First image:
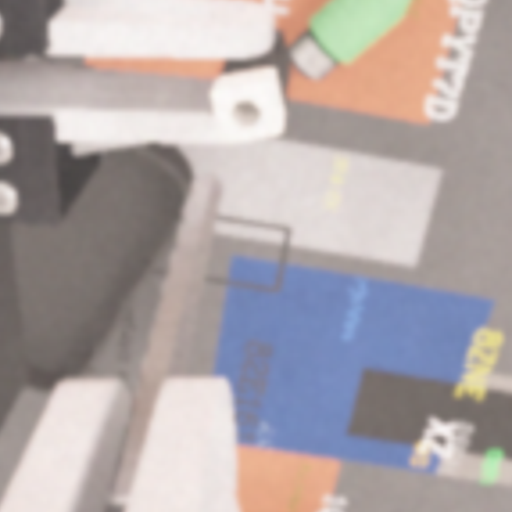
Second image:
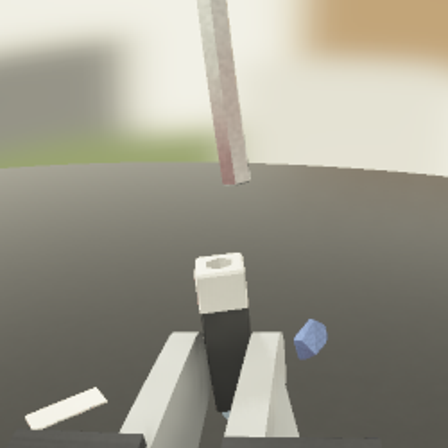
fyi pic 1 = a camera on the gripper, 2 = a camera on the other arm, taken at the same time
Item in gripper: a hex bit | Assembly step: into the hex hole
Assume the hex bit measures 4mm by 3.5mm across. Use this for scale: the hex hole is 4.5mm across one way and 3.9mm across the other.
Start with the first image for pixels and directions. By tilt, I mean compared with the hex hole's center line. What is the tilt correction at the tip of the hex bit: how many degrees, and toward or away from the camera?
5.0° toward the camera
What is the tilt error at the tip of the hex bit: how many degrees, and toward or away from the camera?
5.0° away from the camera
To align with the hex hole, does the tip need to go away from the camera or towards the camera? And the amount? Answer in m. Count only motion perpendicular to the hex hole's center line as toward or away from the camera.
Towards, 0.0051 m
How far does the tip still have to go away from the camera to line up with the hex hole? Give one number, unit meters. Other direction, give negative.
-0.0051
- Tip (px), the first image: (207, 187)
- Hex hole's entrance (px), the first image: (246, 113)
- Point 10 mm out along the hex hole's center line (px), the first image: (238, 145)
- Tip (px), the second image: (237, 182)
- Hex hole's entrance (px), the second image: (218, 263)
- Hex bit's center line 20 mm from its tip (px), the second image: (215, 31)
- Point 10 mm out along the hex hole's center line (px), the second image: (211, 196)
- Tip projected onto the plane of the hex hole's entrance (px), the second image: (245, 271)
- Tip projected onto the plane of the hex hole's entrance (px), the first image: (219, 145)
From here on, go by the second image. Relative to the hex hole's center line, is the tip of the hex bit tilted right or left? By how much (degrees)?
Right, 4.1°
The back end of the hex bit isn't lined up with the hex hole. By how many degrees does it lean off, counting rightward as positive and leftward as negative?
-4.1°
